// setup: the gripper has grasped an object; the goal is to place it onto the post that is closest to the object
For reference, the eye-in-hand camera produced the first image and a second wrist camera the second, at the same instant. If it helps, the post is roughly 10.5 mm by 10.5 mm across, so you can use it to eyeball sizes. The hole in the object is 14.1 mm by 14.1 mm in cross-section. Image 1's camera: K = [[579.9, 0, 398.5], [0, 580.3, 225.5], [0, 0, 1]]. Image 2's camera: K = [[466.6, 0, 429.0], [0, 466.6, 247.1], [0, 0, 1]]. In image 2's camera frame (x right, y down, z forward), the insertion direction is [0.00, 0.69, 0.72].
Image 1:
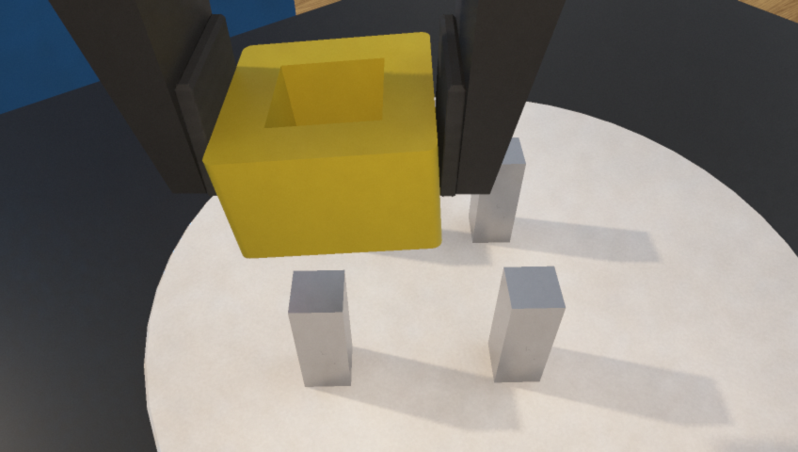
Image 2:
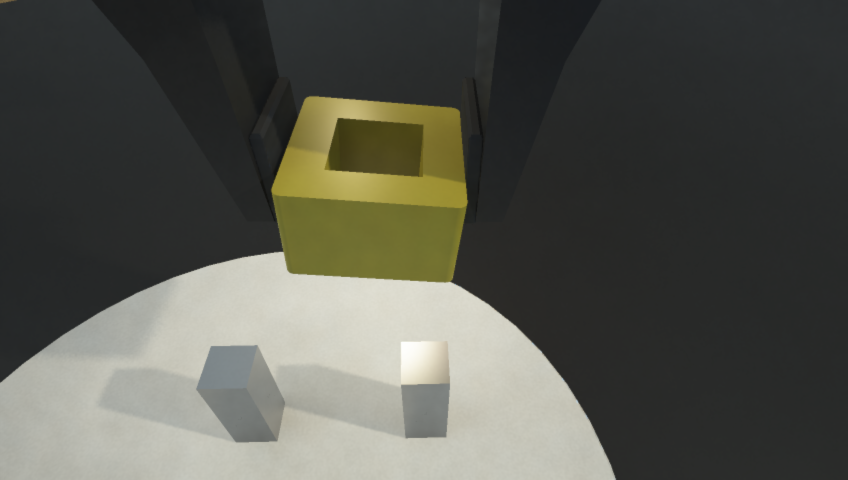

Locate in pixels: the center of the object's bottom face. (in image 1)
[347, 186]
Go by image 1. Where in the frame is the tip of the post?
[317, 290]
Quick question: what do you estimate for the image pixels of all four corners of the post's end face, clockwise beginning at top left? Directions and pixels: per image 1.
[293, 270], [344, 269], [342, 312], [287, 313]
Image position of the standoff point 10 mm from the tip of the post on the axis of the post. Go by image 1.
[311, 257]
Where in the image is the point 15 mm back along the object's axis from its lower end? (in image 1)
[329, 99]
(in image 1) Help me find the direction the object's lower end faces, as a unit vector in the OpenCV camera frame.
[0.08, 0.69, 0.72]
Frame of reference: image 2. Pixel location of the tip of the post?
[425, 362]
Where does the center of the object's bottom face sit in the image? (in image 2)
[376, 222]
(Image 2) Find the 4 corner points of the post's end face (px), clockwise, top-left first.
[401, 342], [447, 341], [450, 383], [400, 384]
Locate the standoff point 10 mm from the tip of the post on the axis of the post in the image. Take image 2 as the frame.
[424, 336]
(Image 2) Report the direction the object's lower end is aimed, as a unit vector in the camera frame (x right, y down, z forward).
[-0.09, 0.69, 0.72]
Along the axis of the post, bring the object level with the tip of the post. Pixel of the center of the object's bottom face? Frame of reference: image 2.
[388, 332]
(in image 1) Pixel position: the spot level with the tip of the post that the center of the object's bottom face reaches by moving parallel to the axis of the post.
[358, 323]
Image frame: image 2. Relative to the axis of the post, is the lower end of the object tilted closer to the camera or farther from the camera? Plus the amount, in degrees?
Farther, 1 degree
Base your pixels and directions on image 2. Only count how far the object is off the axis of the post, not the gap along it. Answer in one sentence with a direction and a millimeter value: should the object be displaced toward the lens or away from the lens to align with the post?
It should be displaced 8 mm toward the lens.
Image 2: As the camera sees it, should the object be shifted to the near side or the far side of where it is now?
the near side
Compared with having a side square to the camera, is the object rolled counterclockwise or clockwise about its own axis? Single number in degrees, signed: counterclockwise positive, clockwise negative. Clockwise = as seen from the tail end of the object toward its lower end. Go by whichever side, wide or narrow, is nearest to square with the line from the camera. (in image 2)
-4
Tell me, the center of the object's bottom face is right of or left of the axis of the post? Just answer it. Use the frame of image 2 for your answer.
Left
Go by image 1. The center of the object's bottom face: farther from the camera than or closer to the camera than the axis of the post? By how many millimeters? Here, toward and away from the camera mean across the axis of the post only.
Closer, 9 mm
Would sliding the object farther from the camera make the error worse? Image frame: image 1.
No
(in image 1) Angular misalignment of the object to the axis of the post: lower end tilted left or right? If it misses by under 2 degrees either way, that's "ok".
Right
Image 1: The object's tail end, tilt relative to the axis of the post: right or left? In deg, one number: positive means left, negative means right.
5
